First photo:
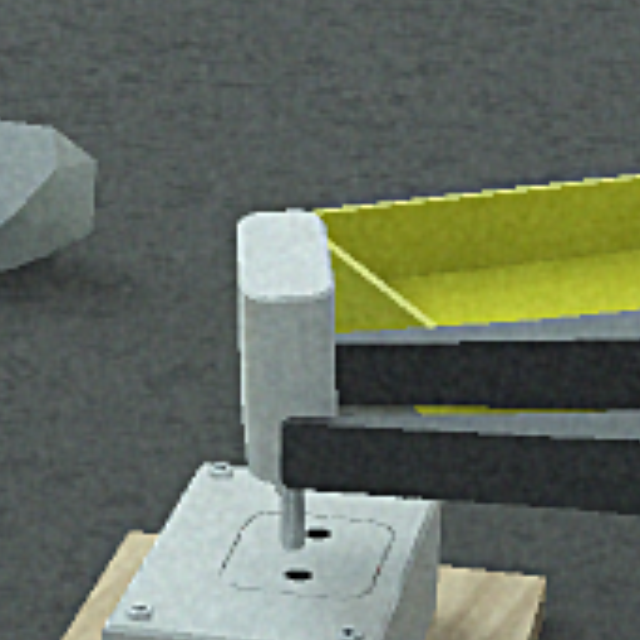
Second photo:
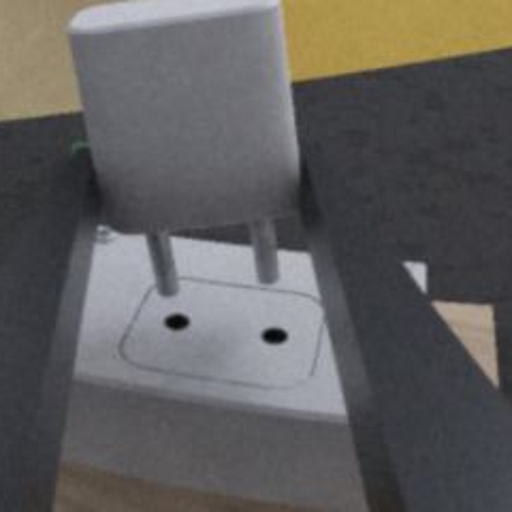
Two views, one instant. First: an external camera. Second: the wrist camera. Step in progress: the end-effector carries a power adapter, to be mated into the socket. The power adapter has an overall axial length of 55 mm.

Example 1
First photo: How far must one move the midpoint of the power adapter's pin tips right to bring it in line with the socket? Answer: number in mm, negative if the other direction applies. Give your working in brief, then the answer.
Lower end at [290, 519], socket at [308, 554]
Gap along the axis ≈ 7.6 mm
Pushed straight in, it lands at [289, 556]
Its miss has a component of 19.0 px left
Scale that way ≈ 5.31 px/mm
Offset = 19.0 / 5.31 = 3.6 mm
Answer: 3.6

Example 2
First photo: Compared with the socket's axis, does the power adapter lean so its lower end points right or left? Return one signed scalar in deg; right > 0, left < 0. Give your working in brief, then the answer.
Lower end at [290, 519]
50 mm back along its center line: [285, 279]
If it were straight, that would be at [296, 264]
The difference has a component of 11.1 px left
At about 5.58 px/mm, that's 11.1 / 5.58 = 2.0 mm
Its rear end leans asin(2.0 / 50) = 2° that way, so its lower end points right
Answer: 2

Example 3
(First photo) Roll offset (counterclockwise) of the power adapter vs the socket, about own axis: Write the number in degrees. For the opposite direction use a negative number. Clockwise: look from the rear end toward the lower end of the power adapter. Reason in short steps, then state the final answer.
Across its lower end, its midline runs from [278, 519] to [301, 518]
Matched to the socket, that would run from [279, 517] to [301, 520]
So it's rolled about 16° counterclockwise
Answer: 16

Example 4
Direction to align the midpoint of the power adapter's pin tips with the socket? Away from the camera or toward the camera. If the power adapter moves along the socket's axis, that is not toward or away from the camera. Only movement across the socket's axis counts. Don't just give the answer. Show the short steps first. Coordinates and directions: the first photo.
The first photo: lower end at [290, 519], socket at [308, 554]
The second photo: lower end at [219, 286], socket at [225, 329]
Let g be the gap along the axis, d the offset away from the first photo's camera, and s the offset to the right in the first photo
s ≈ -3.6 mm
In the first photo it looks 6.4 mm out along the axis: 0.91 g + 0.42 d = 6.4
In the second photo it looks -1.1 mm across the axis (right is positive): 1.0 d - 0.04 s = -1.1
Solving: g = 7.6 mm, d = -1.2 mm
Answer: away

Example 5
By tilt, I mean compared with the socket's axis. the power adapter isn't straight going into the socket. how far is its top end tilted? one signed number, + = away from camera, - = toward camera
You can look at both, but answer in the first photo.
-8°

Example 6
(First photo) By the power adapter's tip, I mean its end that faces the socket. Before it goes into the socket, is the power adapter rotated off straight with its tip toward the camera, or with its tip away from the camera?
It's rotated with its tip away from the camera.

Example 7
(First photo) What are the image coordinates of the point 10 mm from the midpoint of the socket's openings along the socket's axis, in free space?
[309, 505]

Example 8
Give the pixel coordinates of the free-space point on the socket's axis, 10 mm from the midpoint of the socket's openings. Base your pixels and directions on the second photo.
[224, 288]

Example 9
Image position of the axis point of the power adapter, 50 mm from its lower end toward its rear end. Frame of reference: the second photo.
[177, 36]

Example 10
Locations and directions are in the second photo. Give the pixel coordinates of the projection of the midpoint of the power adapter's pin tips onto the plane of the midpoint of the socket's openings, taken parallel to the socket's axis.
[219, 317]

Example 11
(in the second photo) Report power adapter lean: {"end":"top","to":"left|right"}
{"end":"top","to":"left"}

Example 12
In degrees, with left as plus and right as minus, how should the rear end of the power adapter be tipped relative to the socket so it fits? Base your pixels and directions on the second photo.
-7°

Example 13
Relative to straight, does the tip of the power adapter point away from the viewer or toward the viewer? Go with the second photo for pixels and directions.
toward

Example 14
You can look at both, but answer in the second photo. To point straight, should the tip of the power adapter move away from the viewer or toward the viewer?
away
